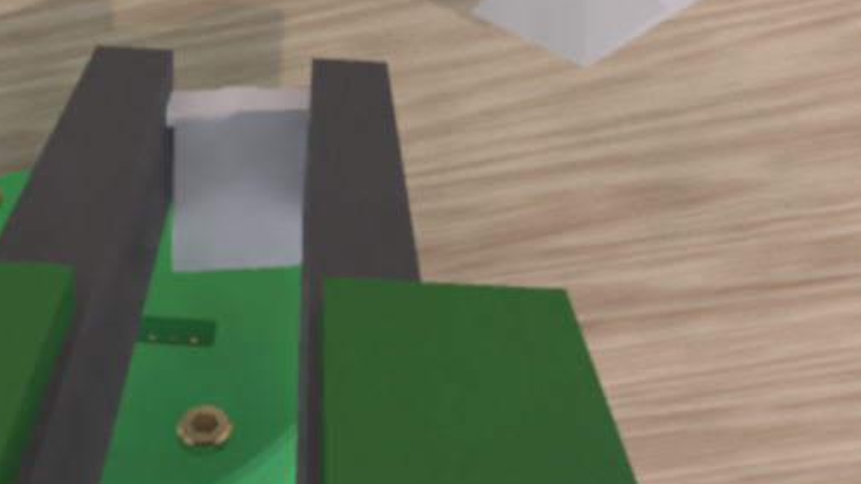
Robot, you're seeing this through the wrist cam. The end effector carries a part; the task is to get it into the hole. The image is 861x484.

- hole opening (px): (152, 329)
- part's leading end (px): (236, 258)
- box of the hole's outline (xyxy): [83, 312, 218, 347]
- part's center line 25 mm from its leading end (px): (241, 103)
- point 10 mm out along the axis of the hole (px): (151, 273)
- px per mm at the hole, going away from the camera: 4.7
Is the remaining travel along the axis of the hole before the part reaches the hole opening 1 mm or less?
no
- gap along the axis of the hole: 10.4 mm
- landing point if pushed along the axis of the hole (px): (234, 315)
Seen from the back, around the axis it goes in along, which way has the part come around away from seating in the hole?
Counterclockwise
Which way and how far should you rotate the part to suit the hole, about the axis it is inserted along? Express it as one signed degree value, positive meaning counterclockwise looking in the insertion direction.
-11.4°
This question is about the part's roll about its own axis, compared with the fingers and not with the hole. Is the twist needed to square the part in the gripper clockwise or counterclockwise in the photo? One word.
clockwise
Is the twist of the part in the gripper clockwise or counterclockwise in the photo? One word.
counterclockwise
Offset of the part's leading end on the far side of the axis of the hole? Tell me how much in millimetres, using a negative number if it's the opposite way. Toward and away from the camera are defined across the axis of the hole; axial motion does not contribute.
2.6
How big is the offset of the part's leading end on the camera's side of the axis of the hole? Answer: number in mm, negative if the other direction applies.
-2.6
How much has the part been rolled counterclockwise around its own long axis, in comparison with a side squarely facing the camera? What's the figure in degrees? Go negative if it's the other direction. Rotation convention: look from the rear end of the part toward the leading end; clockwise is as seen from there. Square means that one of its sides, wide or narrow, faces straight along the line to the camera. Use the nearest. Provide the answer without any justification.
6.4
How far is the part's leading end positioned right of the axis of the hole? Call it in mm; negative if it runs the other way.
11.8
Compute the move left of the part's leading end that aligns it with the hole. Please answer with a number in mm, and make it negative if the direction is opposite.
11.8
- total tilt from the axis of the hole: 0.0 deg
